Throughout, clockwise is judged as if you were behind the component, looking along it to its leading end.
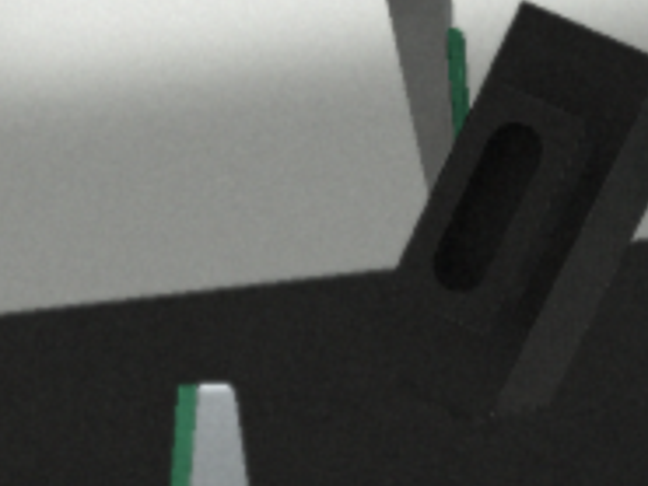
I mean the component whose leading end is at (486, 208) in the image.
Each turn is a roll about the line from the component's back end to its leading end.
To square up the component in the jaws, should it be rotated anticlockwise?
No
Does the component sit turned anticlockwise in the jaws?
Yes
